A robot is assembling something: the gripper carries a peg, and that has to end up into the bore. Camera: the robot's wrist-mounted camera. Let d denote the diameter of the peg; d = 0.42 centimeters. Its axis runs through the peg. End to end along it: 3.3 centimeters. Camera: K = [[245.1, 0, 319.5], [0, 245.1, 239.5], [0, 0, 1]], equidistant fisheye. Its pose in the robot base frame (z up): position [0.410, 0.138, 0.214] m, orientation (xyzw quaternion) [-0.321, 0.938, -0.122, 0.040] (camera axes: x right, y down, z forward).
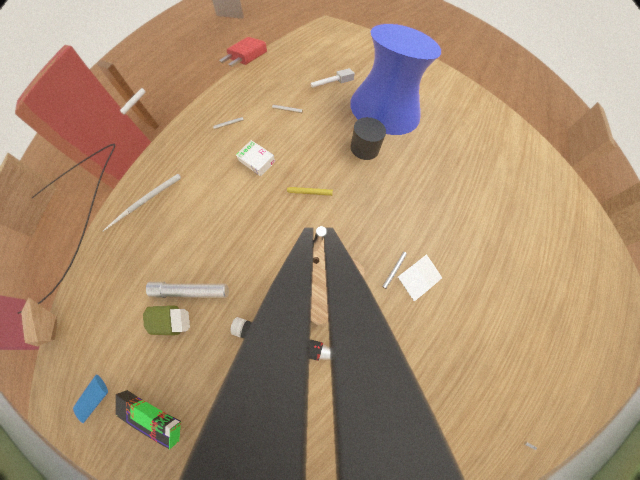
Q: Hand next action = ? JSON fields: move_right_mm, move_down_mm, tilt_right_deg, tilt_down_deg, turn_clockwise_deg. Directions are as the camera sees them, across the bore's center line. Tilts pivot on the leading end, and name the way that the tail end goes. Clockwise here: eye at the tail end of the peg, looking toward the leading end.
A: {"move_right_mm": 0.0, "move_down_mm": 0.1, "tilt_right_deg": -6, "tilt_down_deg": 0, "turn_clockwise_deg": 0}

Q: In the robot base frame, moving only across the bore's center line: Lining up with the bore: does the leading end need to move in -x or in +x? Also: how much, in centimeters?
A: -x, 0.01 cm

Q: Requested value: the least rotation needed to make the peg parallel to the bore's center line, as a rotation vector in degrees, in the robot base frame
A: [-3, 4, 0]

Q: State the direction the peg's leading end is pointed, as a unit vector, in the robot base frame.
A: [0.08, 0.06, -1.00]

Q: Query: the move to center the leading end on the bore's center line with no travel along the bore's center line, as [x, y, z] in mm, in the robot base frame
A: [-0.1, 0.0, 0.0]

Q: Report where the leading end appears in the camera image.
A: (315, 247)

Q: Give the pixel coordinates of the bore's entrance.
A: (316, 260)

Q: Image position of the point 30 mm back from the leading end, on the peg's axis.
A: (320, 233)

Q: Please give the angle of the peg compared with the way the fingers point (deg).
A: 35°

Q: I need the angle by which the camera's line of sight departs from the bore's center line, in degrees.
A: 10°

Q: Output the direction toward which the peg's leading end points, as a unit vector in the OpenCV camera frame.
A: [-0.10, 0.25, 0.96]

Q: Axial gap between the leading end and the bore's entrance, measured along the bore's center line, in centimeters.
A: Can't tell exactly when looking along the axis: probably 3.10 to 5.00 cm. A look from the side would help.

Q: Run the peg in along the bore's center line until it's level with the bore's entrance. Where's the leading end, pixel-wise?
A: (316, 260)

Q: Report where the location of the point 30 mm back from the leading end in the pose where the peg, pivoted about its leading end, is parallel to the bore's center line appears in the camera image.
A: (314, 232)
